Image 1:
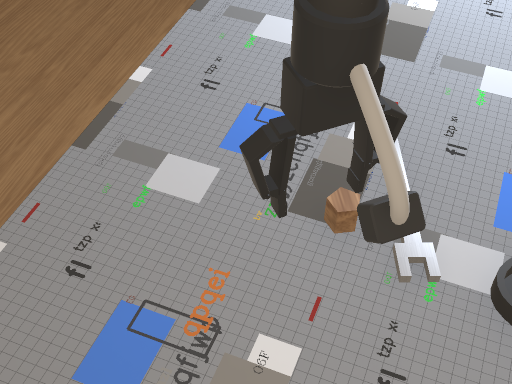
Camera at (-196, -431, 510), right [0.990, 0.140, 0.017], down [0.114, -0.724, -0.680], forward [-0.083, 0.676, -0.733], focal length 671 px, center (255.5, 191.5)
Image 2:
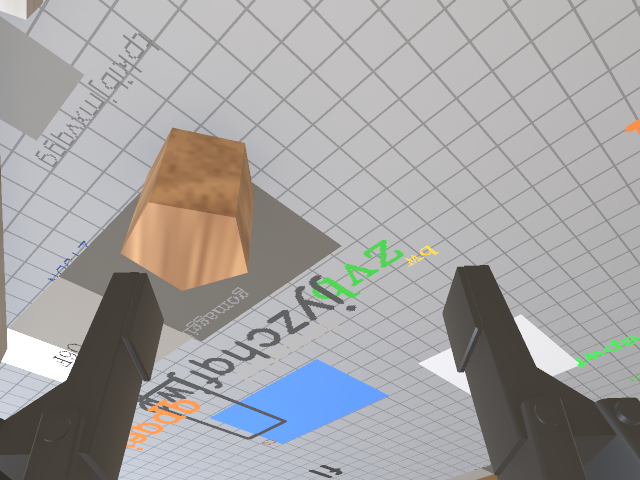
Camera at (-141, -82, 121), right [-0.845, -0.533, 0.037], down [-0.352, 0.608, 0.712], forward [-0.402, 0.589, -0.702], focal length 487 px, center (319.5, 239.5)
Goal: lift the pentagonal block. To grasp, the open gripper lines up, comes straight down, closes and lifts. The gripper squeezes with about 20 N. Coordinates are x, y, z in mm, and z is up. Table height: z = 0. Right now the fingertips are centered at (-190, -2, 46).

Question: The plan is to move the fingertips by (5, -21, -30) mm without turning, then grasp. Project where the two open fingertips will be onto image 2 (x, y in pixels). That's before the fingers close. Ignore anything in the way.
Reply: (188, 154) and (465, 151)

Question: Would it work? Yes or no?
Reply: No

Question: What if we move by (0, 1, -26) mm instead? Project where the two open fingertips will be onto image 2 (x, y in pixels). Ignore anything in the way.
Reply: (172, 227) and (425, 222)

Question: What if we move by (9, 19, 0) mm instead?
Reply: (97, 326) and (373, 319)
